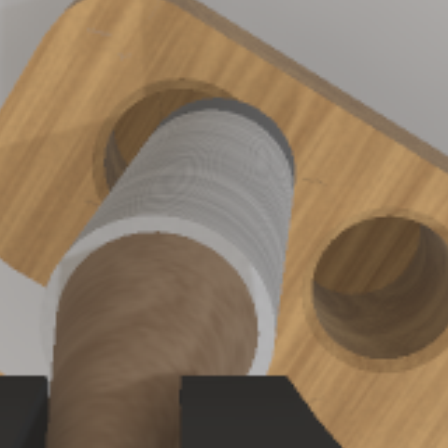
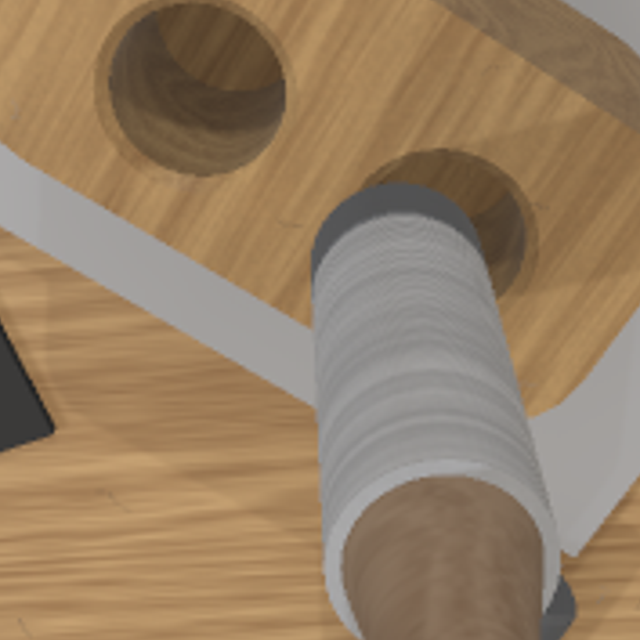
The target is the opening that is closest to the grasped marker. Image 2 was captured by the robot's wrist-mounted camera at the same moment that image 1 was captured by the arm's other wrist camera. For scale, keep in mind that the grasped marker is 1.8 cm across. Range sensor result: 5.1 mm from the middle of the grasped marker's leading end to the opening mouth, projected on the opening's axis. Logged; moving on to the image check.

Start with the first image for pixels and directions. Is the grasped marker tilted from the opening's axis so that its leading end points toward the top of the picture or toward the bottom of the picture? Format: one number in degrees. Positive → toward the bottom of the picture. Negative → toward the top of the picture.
0
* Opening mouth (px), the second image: [440, 244]
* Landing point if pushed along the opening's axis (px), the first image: [217, 165]
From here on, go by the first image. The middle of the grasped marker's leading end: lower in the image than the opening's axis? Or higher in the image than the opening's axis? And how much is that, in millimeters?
Higher, 0.1 mm
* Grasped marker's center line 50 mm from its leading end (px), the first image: [174, 283]
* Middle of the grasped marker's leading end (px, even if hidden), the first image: [218, 172]
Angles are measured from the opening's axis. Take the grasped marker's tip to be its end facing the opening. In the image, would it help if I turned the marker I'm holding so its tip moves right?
No
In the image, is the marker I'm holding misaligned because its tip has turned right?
Yes
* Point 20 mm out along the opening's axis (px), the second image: [434, 318]
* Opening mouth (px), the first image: [180, 166]
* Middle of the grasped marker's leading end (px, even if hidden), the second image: [396, 262]
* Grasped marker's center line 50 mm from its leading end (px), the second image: [430, 482]
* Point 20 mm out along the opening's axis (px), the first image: [181, 199]
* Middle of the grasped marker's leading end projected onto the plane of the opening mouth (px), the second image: [398, 244]
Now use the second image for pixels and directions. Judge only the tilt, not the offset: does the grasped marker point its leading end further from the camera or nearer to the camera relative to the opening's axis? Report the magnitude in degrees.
Further, 1°
